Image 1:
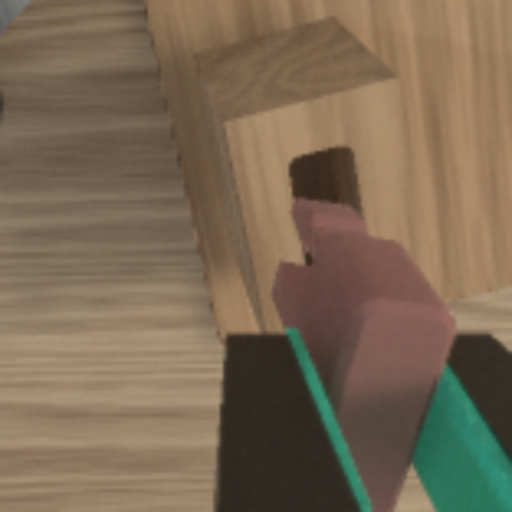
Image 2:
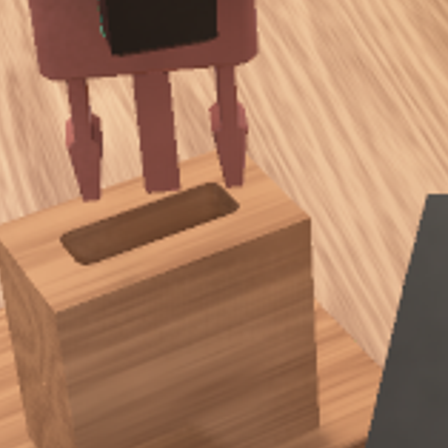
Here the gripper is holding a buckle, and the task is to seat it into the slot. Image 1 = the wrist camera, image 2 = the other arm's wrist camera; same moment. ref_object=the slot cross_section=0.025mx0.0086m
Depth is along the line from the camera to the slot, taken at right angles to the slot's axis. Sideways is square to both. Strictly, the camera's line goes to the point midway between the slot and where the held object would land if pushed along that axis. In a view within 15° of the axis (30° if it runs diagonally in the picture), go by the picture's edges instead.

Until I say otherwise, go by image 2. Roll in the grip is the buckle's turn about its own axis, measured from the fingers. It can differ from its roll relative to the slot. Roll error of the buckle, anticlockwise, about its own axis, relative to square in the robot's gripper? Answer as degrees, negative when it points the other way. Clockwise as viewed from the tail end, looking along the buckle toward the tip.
-8
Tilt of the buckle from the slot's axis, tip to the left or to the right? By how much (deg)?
0 deg
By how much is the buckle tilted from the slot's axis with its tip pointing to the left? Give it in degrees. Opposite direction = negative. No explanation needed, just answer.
0
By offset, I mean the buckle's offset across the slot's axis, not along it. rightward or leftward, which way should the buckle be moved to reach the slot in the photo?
leftward
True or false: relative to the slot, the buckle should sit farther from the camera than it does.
True
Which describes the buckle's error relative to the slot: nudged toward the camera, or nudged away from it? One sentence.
It's nudged toward the camera.
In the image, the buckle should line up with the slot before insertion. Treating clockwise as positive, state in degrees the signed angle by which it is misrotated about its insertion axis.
+23°
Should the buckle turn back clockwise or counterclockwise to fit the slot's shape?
counterclockwise
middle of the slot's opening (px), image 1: (333, 238)
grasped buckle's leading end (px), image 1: (301, 280)
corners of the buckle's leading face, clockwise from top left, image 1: (294, 197), (351, 205), (308, 357), (255, 350)
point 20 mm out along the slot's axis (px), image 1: (368, 299)
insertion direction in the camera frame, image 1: [0.00, -0.48, 0.88]
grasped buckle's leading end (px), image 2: (162, 179)
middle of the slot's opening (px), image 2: (150, 222)
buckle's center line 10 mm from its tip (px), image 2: (155, 115)
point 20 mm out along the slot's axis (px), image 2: (136, 100)
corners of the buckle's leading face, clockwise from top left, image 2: (81, 171), (238, 156), (243, 186), (82, 202)
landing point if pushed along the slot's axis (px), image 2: (169, 246)
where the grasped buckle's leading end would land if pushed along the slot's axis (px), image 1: (286, 247)
